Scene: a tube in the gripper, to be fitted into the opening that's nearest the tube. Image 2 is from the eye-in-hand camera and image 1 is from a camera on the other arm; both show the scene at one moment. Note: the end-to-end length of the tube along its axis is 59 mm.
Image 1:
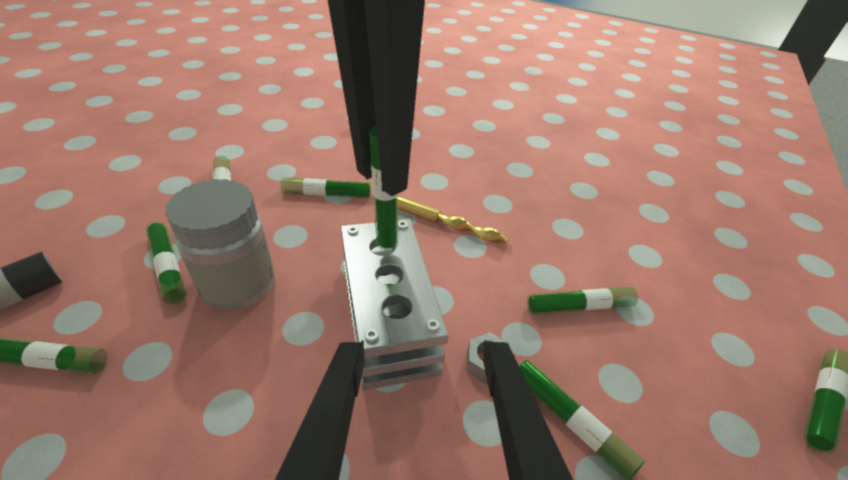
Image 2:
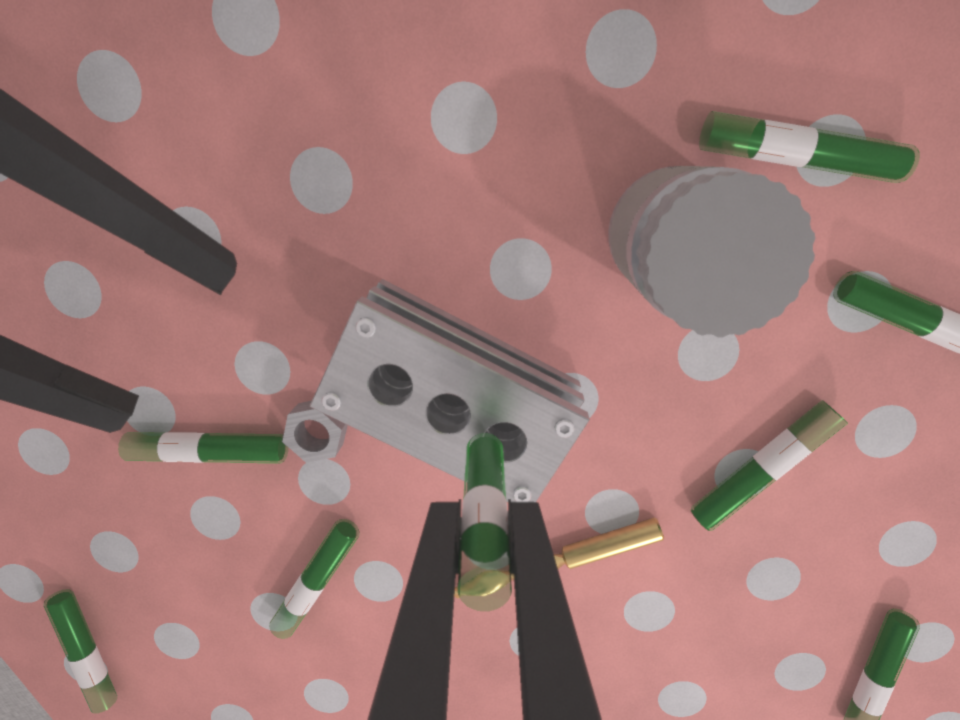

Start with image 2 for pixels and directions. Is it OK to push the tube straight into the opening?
Not yet. Tilt the tube's tail end 3 degrees left, pivoting on its tip. Move the tube 6 mm right and 1 mm away from the camera. Then guide it straight in.
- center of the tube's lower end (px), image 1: (387, 244)
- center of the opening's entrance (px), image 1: (382, 246)
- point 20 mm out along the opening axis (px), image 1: (382, 215)
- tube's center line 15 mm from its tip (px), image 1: (386, 219)
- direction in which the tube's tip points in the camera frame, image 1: [-0.03, 0.76, 0.65]
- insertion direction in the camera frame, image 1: [-0.06, 0.73, 0.68]
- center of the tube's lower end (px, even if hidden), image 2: (484, 448)
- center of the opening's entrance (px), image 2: (504, 442)
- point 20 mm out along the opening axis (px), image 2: (502, 476)
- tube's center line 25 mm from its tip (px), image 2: (484, 495)
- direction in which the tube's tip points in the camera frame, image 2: [0.00, -0.34, 0.94]
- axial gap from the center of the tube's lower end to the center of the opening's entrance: 6 mm
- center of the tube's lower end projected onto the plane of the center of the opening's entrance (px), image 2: (485, 438)
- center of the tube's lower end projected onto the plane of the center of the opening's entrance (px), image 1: (387, 253)

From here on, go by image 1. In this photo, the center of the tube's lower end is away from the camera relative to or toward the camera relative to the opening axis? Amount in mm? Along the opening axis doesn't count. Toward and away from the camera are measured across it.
5 mm toward

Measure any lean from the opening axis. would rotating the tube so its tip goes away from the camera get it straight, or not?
yes
